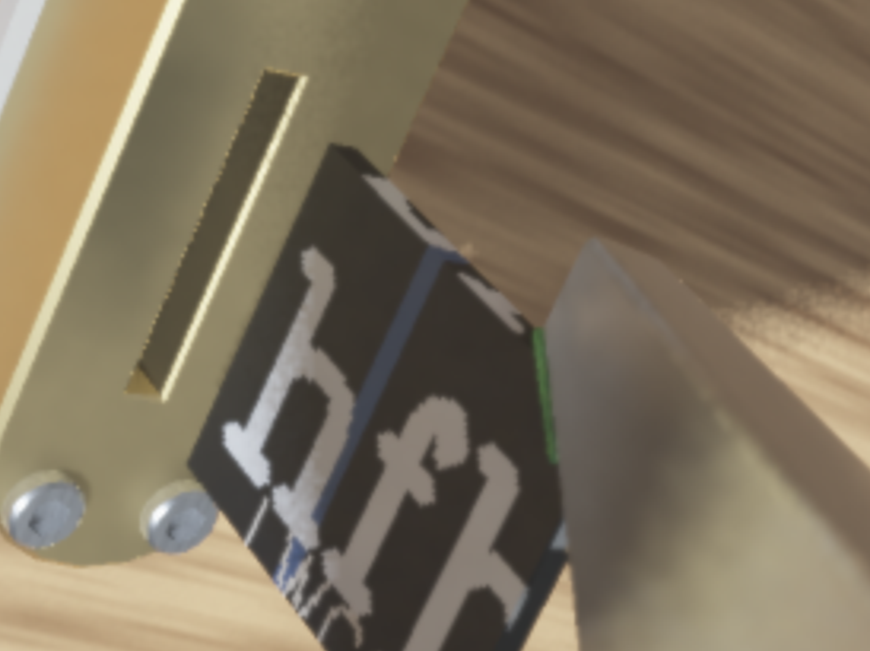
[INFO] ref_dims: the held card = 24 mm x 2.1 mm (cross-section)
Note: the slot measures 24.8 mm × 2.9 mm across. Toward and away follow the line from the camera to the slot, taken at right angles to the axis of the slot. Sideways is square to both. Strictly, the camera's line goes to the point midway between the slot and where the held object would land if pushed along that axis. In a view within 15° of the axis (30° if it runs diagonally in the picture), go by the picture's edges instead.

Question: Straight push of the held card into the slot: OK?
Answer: Yes. It's lined up and straight, so guide it straight in.
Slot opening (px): (213, 239)
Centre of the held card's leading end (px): (268, 307)
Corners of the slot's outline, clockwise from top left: (266, 71), (302, 79), (162, 398), (126, 395)
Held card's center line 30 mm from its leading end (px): (510, 591)
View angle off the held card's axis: 43.2 degrees
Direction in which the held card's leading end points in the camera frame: [-0.53, -0.50, 0.69]
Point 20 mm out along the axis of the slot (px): (355, 405)
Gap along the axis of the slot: 8.5 mm
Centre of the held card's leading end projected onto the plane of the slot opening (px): (210, 240)
